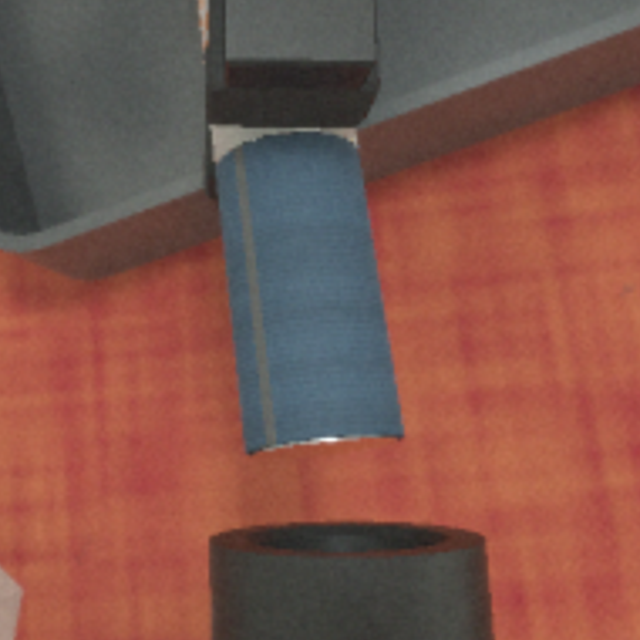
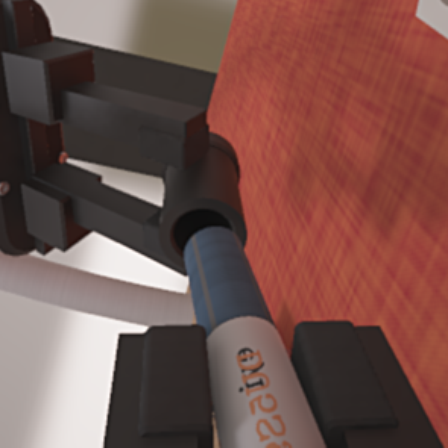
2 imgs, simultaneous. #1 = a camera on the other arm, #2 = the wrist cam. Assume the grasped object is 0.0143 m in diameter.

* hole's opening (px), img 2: (203, 236)
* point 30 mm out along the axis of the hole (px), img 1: (326, 193)
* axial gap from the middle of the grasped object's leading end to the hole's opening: 7.2 mm
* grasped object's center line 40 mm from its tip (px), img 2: (262, 418)
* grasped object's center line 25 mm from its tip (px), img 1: (290, 189)
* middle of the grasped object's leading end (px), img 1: (324, 448)

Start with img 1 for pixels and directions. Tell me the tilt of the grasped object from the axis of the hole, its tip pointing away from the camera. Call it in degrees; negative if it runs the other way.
-7

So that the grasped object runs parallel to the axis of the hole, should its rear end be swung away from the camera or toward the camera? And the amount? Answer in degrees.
toward, 7 degrees

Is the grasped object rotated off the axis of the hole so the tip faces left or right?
right

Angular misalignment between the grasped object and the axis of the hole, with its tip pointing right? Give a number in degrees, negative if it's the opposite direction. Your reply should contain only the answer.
5

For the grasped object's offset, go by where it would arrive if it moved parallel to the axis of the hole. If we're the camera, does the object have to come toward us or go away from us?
toward us

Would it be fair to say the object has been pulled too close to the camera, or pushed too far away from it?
pushed
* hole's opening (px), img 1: (344, 536)
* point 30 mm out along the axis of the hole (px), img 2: (206, 338)
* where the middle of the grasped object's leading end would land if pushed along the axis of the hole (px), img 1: (329, 533)
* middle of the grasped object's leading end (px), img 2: (213, 252)
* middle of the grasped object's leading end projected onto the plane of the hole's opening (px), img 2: (212, 233)
